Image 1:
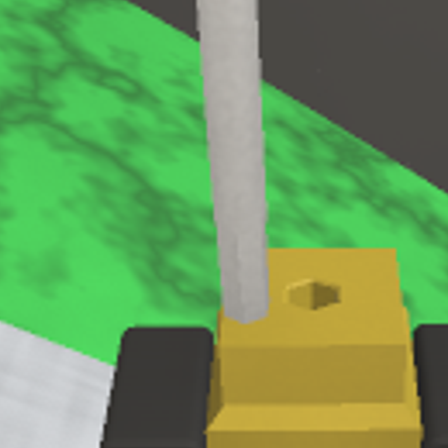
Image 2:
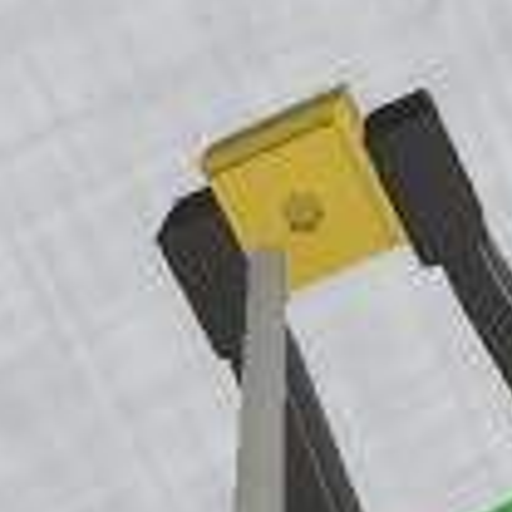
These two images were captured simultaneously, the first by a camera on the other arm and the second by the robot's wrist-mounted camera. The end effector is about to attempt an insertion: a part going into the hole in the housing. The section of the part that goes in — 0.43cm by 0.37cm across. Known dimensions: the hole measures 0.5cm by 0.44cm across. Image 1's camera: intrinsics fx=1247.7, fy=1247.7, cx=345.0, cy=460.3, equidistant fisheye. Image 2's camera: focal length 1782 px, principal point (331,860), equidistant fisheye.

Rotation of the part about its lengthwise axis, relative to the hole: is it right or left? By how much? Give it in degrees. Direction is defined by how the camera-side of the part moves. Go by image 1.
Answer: Unclear from this view: somewhere between 30° left and 2° right. A closer look or another angle would help.
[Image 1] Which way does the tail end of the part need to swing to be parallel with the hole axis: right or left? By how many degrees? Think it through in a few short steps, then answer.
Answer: Tip at (247,310)
20 mm back along its center line: (233,116)
If it were straight, that would be at (238,97)
The difference has a component of 4.1 px left
At about 12.87 px/mm, that's 4.1 / 12.87 = 0.3 mm
Its tail end leans asin(0.3 / 20) = 1° that way, so its tip points right
So: 1° right
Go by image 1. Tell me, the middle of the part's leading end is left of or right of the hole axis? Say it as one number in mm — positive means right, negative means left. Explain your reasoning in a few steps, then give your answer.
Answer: Tip at (247,310), hole at (312,293)
Gap along the axis ≈ 0.4 mm
Pushed straight in, it lands at (247,314)
Its miss has a component of 65.7 px left
Scale that way ≈ 11.33 px/mm
Offset = 65.7 / 11.33 = 5.8 mm
So: -5.8
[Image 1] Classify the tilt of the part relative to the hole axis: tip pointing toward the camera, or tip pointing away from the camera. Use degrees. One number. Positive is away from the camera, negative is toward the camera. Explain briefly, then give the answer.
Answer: If it were straight, the part would be seen about 58° from end-on
It's seen about 48° from end-on
Its tail end leans 58 - 48 = 10° toward the camera, so its tip points away from the camera
So: 10
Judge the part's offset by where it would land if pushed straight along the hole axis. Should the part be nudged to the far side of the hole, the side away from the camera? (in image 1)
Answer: Yes
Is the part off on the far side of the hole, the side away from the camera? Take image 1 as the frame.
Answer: No
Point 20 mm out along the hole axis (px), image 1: (311,86)
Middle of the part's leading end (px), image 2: (268,259)
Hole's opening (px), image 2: (300,214)
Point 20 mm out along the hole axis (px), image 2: (289,251)
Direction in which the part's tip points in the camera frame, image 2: [-0.01, -0.65, 0.76]
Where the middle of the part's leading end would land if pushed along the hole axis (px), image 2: (268,258)
